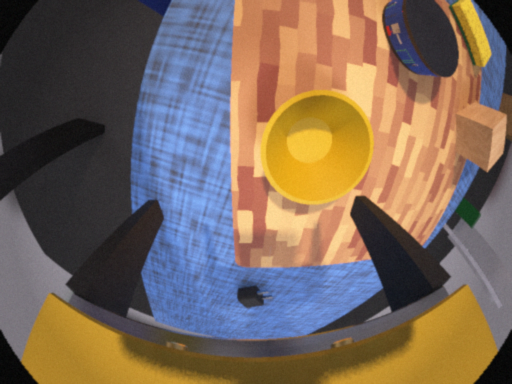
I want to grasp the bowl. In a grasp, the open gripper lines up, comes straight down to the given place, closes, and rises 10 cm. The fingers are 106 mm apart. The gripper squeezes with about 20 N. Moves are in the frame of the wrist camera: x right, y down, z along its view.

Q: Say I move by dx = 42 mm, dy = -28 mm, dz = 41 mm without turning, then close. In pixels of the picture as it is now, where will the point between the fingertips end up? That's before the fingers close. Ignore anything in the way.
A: [312, 165]

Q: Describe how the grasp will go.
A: It's held firmly, and lifts cleanly.

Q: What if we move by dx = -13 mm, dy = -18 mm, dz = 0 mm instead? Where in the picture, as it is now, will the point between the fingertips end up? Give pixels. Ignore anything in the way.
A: [231, 173]

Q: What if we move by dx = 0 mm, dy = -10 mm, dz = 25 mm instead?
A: [256, 188]

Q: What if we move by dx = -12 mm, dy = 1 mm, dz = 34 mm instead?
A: [239, 205]

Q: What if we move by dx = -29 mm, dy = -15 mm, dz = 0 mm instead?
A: [200, 177]
